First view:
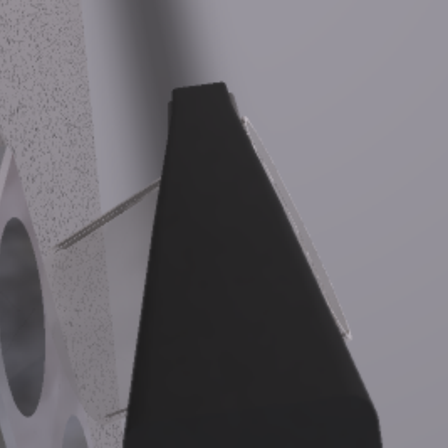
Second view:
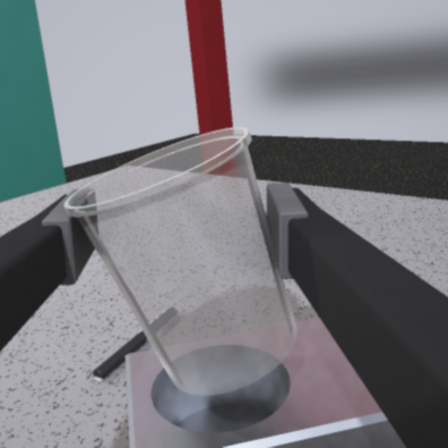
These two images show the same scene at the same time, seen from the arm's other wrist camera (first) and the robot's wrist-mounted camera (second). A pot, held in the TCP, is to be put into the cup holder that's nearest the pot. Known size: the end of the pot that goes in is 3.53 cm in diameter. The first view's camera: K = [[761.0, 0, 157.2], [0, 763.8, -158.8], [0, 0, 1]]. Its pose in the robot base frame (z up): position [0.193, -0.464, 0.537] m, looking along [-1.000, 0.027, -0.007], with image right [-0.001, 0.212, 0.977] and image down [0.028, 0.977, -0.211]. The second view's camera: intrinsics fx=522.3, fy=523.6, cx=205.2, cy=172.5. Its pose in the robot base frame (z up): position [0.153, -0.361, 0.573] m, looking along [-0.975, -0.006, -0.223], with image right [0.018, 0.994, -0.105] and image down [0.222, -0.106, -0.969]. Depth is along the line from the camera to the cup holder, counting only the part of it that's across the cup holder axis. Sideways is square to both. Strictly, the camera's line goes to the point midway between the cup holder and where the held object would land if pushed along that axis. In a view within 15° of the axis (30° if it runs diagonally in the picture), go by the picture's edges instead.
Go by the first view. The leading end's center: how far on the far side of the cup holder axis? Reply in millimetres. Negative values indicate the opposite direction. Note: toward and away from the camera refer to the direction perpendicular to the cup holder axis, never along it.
-1

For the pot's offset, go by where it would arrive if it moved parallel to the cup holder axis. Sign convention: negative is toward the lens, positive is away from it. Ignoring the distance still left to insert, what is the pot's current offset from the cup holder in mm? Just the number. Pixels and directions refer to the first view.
-1

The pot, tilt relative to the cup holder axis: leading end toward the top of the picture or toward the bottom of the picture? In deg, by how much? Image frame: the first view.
down, 13.1°

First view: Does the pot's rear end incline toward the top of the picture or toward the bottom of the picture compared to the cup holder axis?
up

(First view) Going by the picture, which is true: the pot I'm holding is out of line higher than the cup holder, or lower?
lower

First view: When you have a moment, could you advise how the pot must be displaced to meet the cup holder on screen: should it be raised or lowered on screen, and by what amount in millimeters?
Raised, 6 mm
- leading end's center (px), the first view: x=81, y=330
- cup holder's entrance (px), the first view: x=22, y=311
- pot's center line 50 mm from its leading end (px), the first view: x=284, y=225
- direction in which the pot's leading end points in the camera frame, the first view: [-0.89, 0.46, 0.01]
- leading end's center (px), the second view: x=232, y=347
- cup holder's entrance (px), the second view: x=220, y=383
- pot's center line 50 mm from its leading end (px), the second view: x=160, y=174
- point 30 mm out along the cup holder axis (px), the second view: x=209, y=282
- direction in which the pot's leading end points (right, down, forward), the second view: [0.36, 0.91, 0.21]
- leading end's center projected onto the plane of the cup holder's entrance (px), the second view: x=237, y=391
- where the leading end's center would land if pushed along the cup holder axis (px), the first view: x=23, y=342

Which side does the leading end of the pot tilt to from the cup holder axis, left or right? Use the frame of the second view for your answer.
right

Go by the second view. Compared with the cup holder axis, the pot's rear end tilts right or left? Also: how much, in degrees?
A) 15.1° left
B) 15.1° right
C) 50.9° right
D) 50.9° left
A
